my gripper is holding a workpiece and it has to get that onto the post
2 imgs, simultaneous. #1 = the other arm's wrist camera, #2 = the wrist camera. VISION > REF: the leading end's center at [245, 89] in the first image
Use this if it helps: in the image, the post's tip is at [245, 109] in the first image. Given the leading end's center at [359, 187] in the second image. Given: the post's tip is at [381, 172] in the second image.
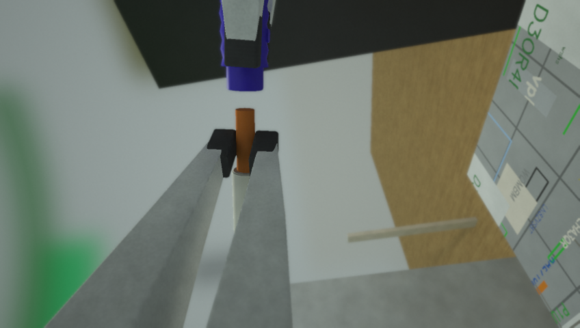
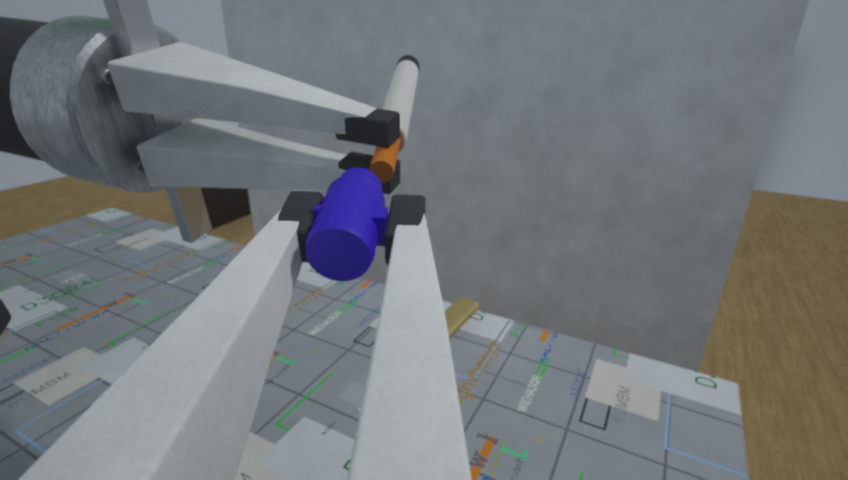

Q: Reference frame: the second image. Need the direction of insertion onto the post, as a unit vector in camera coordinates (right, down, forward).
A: [0.04, -0.56, 0.82]
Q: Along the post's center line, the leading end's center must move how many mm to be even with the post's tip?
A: 8 mm
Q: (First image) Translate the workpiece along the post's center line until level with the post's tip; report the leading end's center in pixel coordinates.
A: [245, 112]
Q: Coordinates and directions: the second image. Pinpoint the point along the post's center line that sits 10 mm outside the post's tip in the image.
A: [377, 187]
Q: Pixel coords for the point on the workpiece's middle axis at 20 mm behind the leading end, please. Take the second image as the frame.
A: [348, 225]
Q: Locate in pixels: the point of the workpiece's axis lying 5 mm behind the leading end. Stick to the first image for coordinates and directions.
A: [245, 75]
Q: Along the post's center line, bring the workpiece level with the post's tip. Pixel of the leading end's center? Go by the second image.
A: [363, 174]
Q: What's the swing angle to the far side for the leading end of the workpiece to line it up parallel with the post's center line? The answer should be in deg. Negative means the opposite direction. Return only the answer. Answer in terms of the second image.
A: 0
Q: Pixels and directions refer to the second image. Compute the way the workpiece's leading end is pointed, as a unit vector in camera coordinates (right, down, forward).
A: [0.03, -0.57, 0.82]
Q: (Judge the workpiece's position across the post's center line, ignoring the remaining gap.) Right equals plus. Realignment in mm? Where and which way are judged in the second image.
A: 5 mm
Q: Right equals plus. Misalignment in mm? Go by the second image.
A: -5 mm
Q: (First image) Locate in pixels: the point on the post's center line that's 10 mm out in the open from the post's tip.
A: [244, 82]
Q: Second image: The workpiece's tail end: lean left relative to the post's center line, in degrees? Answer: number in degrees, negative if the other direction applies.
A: 0
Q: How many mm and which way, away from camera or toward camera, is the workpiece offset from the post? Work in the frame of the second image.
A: 3 mm away from the camera.
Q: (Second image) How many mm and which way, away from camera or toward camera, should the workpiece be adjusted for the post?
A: 3 mm toward the camera.
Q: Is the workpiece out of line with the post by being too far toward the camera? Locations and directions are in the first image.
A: Yes
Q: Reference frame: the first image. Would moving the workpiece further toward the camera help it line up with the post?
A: No
